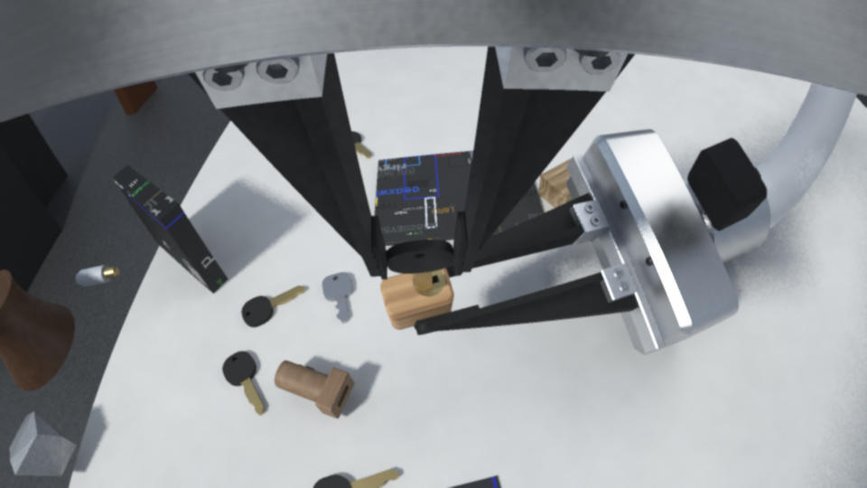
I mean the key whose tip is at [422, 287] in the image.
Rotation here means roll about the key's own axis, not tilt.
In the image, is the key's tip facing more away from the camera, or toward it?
Away

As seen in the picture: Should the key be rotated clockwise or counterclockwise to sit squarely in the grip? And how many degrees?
3° clockwise
